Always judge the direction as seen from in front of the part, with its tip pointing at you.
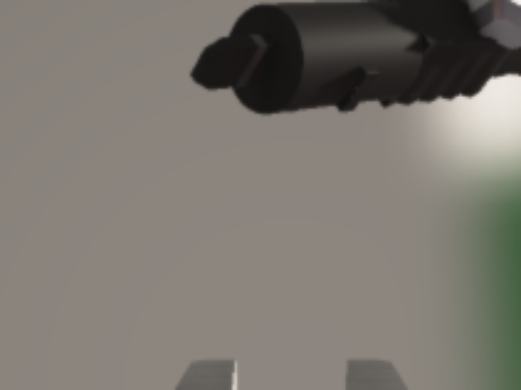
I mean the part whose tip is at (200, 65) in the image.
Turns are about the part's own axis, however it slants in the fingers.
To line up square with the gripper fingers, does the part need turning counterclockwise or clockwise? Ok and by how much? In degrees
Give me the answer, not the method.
20 degrees clockwise
